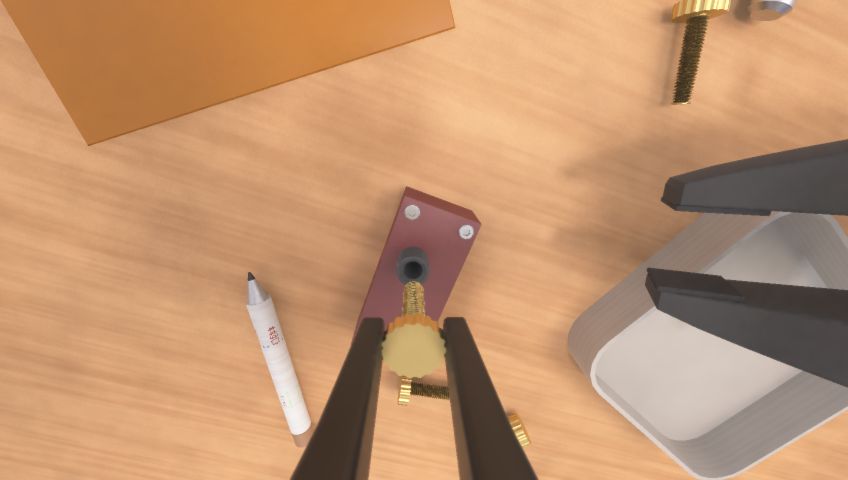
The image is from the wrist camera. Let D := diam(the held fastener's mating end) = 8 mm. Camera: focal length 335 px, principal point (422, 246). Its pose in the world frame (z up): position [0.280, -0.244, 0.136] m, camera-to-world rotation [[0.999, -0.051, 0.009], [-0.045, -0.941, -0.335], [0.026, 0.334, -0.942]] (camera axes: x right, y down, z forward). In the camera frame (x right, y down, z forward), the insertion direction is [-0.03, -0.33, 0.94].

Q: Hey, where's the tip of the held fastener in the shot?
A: (413, 289)

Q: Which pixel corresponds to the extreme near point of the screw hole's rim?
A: (413, 262)

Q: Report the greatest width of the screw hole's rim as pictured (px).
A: 20 px

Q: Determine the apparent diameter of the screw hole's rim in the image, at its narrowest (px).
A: 18 px

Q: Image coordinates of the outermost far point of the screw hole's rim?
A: (413, 280)

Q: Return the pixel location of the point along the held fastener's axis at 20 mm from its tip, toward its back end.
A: (413, 316)

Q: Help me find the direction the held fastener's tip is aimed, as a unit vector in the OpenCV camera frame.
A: [-0.03, -0.33, 0.94]

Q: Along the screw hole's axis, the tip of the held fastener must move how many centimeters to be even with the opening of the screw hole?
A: 1.10 cm

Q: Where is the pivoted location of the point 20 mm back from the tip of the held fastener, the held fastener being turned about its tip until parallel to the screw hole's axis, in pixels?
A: (413, 316)

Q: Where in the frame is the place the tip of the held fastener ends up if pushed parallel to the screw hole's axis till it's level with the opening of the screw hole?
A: (413, 278)

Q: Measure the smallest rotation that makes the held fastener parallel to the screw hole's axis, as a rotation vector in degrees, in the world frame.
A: [0, 0, 0]

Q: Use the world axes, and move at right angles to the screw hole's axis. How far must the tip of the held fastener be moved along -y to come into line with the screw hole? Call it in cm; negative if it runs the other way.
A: -0.30

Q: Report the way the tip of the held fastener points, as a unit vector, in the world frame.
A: [0.00, 0.00, -1.00]

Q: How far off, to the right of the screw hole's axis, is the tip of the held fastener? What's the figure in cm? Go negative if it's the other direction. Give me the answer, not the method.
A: 0.03

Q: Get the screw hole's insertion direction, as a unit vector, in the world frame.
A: [0.00, 0.00, -1.00]

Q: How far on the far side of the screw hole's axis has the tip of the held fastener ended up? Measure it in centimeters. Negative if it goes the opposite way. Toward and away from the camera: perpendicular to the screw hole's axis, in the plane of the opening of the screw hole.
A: 0.30

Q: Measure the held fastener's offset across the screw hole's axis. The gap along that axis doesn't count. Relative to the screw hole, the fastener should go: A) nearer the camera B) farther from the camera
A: A
